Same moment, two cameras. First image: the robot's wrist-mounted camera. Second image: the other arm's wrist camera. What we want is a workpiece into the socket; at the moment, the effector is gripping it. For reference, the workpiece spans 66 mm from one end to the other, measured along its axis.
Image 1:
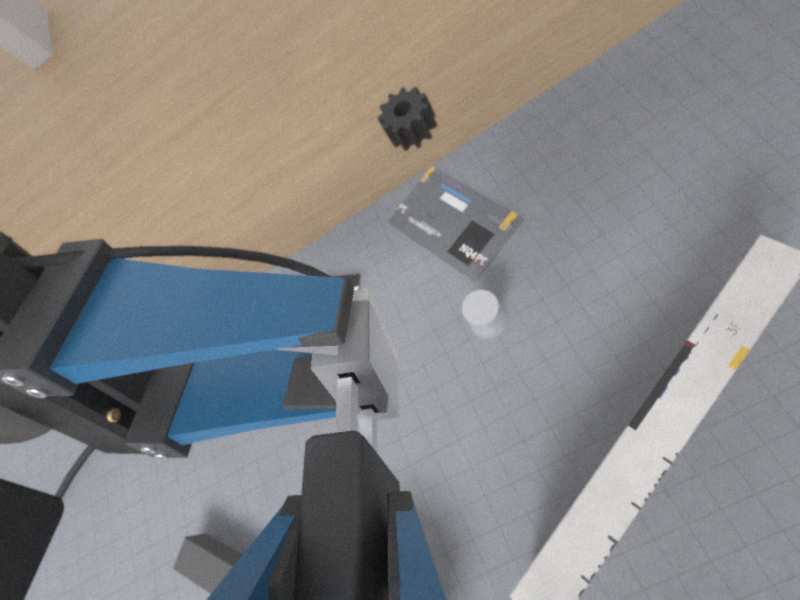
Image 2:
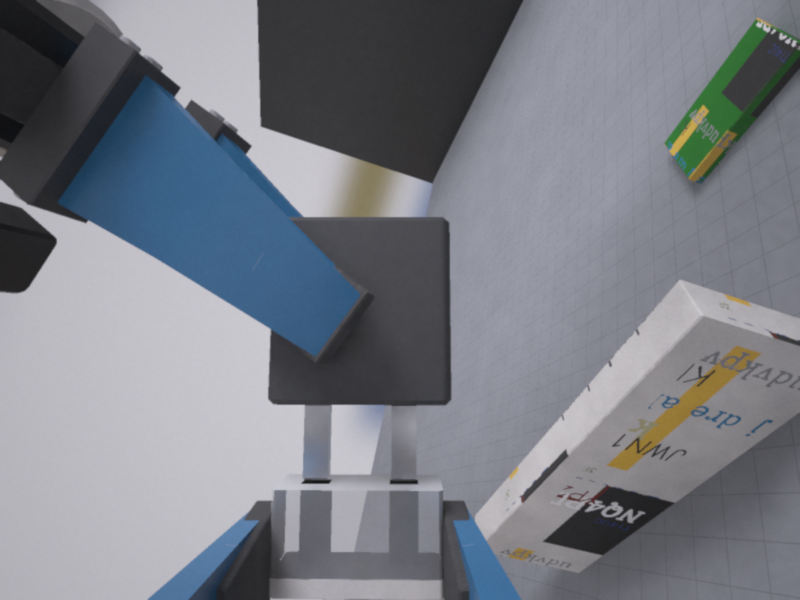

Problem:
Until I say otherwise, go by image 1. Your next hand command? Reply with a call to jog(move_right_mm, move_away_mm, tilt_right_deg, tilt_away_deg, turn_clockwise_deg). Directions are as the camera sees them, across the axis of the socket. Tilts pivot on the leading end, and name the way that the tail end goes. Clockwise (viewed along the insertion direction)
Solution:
jog(0.3, -0.1, 0, 0, 0)
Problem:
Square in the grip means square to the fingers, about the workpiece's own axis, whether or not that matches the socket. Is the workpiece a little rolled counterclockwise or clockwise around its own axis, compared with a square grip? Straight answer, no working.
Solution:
counterclockwise
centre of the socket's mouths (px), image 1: x=359, y=394
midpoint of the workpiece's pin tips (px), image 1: x=358, y=397
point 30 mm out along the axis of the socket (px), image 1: x=358, y=500
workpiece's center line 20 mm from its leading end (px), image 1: x=358, y=465
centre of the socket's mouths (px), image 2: x=360, y=481
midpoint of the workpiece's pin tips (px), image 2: x=360, y=478
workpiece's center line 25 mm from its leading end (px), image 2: x=361, y=377
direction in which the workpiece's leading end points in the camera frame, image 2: [0.00, 0.99, -0.13]
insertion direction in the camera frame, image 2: [0.00, 0.99, -0.13]
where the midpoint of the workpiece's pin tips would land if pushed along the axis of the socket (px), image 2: x=360, y=482
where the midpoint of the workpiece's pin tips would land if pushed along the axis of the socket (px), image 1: x=358, y=395
